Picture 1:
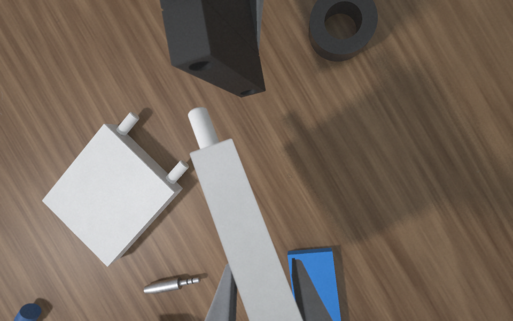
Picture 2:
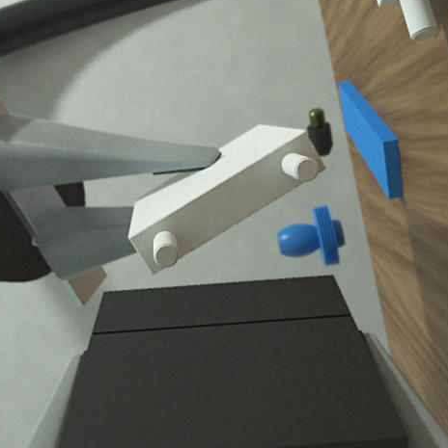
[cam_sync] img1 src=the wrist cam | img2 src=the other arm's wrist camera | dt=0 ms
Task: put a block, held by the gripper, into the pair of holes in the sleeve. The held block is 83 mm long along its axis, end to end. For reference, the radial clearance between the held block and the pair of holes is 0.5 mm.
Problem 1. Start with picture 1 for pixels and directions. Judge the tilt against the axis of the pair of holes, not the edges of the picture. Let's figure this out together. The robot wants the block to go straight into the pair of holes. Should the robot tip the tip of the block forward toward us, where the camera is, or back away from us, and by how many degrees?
Forward toward us, 11 degrees.

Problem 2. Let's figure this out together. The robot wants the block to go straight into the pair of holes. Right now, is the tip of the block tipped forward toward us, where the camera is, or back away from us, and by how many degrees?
Back away from us, 11 degrees.

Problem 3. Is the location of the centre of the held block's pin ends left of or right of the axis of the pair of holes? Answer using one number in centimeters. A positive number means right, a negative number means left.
-1.4

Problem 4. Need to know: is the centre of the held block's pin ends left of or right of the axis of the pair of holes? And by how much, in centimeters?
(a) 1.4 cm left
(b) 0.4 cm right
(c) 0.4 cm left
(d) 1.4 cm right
a

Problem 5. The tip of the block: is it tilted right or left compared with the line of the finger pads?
Left

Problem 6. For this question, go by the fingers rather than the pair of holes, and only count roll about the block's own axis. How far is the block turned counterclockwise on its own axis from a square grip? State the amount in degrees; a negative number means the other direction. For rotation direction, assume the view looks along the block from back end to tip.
-6

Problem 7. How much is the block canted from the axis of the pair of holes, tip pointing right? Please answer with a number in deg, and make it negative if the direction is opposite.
-10

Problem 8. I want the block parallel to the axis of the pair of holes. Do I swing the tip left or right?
Right

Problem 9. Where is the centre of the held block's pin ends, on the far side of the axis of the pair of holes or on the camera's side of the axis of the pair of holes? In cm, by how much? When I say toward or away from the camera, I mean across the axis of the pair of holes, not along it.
1.3 cm to the far side

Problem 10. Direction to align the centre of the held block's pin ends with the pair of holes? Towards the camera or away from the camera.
Towards

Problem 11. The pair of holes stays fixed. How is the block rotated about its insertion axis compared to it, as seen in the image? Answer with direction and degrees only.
clockwise 26 degrees

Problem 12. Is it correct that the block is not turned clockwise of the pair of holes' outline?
No
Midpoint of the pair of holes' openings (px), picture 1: [229, 81]
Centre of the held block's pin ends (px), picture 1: [202, 131]
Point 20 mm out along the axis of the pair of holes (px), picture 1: [239, 134]
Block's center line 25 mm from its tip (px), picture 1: [224, 188]
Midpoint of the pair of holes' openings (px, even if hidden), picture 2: [220, 304]
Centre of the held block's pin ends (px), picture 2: [237, 212]
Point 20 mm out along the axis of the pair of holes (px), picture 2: [216, 262]
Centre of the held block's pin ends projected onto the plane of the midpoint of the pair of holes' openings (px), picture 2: [241, 239]
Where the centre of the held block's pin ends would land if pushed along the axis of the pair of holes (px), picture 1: [196, 96]
